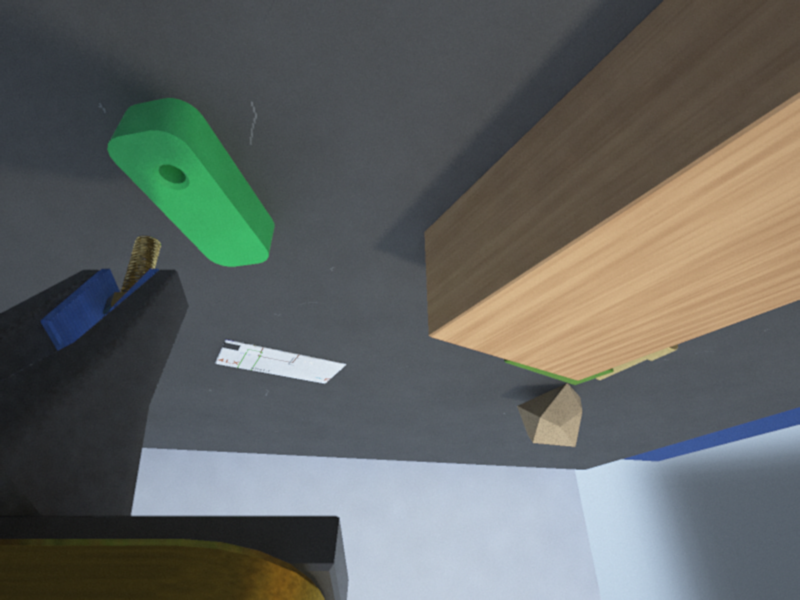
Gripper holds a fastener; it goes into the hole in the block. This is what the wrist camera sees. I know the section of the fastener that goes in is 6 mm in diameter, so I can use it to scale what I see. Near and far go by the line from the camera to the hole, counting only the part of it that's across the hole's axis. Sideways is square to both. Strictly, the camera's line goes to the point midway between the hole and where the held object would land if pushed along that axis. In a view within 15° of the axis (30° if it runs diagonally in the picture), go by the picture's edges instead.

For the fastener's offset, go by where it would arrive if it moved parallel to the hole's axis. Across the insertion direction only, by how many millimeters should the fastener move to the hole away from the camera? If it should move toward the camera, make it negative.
+2 mm

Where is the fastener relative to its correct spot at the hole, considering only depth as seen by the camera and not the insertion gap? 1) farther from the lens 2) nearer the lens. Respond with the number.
2

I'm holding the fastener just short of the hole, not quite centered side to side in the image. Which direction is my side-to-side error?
Rightward.

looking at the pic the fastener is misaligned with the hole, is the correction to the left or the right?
to the left

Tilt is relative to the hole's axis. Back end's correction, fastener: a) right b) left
b

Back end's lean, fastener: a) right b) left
a

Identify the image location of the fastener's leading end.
(148, 241)

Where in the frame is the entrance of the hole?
(171, 177)

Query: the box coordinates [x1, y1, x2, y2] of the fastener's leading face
[136, 235, 161, 248]

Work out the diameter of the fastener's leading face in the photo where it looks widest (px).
25 px

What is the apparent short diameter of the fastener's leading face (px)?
12 px

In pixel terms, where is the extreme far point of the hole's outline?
(168, 184)

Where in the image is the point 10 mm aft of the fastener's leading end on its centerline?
(139, 273)

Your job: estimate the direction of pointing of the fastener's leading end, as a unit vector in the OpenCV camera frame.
[-0.07, -0.87, 0.49]

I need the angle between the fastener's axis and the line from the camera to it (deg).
56 deg

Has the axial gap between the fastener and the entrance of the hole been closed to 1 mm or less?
no

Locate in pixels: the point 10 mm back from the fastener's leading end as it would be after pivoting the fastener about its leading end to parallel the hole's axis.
(136, 272)

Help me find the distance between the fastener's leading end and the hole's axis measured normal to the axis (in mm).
3 mm
